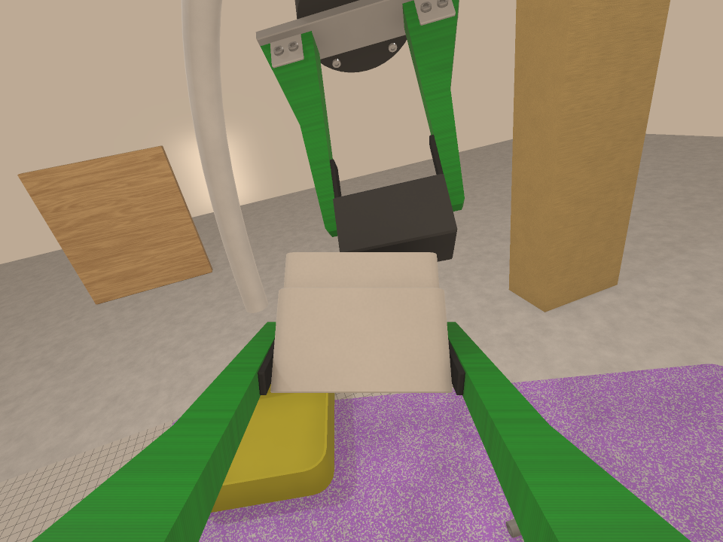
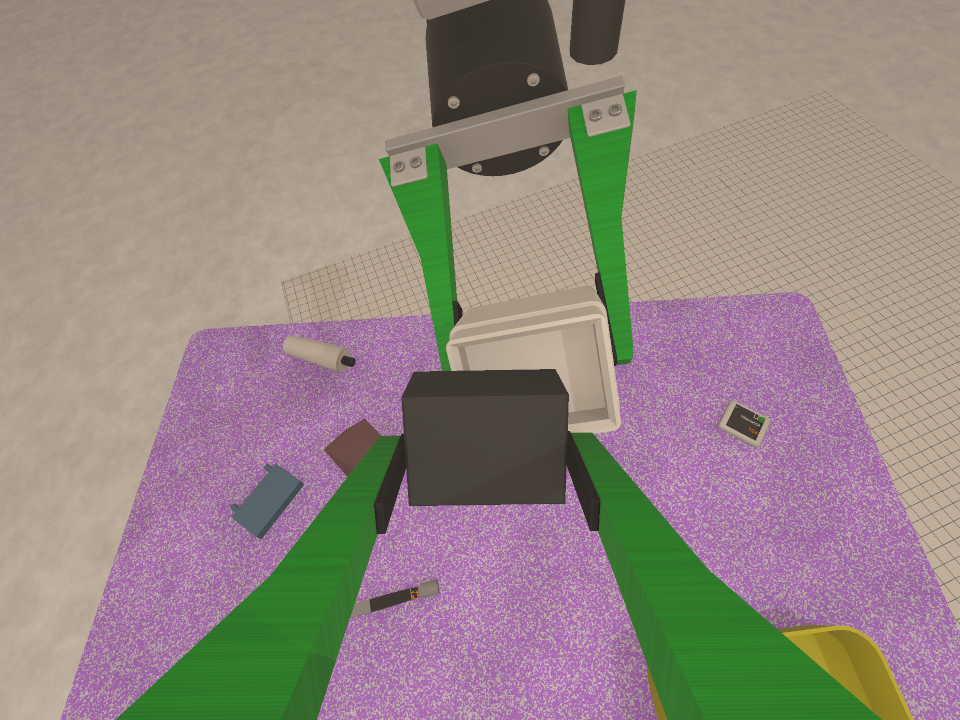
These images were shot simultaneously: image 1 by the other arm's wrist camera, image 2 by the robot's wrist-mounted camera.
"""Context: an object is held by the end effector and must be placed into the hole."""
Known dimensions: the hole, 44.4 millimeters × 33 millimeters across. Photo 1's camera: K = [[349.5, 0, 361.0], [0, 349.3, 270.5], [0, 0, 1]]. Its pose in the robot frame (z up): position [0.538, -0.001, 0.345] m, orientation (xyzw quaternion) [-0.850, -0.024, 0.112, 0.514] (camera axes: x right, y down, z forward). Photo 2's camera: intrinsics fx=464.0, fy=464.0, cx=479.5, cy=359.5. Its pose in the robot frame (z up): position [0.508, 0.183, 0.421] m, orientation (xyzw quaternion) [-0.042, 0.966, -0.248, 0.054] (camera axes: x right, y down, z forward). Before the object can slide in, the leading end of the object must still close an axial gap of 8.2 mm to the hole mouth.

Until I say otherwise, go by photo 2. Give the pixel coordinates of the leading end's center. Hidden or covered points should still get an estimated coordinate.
[485, 417]
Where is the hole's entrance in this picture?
[533, 385]
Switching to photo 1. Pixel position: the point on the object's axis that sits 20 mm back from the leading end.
[393, 214]
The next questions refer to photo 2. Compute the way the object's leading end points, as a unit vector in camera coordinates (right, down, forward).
[0.00, -0.27, 0.96]
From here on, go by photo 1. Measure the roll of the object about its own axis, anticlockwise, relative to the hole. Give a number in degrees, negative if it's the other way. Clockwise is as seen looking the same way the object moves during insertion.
-11
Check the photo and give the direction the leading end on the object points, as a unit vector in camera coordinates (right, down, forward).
[0.14, 0.94, -0.31]
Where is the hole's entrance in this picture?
[361, 271]
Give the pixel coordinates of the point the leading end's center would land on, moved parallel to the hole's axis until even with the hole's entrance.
[402, 276]
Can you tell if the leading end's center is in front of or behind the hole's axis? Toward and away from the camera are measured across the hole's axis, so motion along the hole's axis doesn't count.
Behind
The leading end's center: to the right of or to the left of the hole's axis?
Right
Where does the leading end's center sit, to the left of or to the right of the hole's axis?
Right
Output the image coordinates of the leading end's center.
[401, 257]
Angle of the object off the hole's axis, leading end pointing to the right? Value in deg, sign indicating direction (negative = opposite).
8
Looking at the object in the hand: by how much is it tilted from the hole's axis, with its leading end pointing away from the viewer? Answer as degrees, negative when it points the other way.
1
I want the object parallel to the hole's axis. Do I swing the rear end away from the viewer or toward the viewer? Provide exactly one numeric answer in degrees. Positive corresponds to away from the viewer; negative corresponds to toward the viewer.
1
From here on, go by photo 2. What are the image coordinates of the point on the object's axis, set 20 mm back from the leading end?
[485, 445]
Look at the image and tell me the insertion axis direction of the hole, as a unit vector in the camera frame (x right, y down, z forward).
[0.14, -0.31, 0.94]
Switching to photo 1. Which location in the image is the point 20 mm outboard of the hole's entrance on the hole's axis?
[361, 225]
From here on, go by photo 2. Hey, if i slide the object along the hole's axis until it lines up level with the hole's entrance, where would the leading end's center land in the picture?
[488, 407]
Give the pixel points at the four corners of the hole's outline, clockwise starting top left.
[456, 349], [595, 325], [609, 421], [478, 439]
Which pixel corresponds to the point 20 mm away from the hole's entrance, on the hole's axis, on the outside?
[531, 410]
